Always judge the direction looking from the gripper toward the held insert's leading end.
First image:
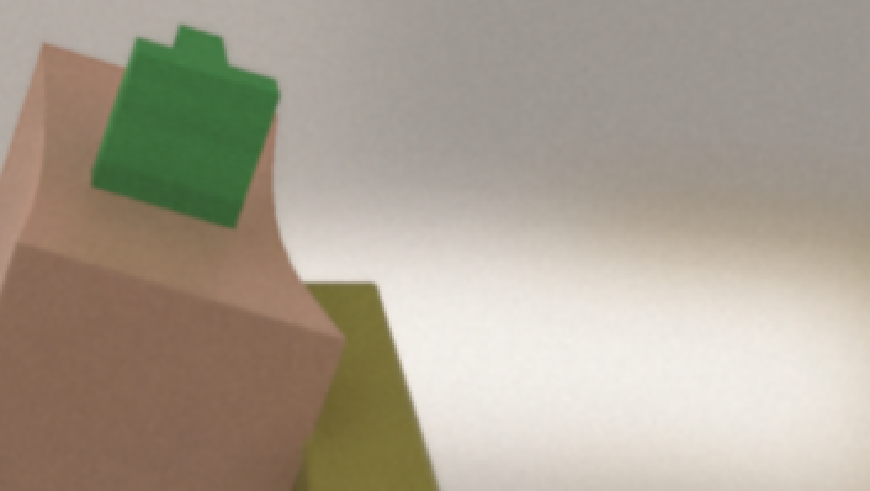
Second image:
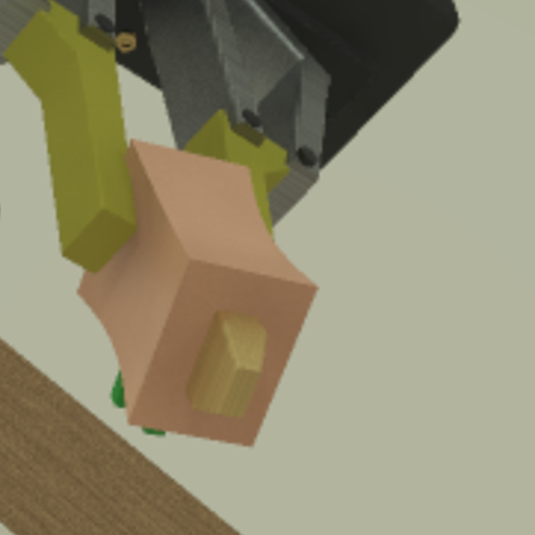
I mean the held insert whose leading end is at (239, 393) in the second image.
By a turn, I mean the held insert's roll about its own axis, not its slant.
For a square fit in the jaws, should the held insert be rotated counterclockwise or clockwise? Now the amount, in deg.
counterclockwise, 18 degrees
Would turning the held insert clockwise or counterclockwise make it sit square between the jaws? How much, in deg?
counterclockwise, 18 degrees
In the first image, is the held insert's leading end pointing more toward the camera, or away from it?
away
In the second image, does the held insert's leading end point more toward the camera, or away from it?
toward
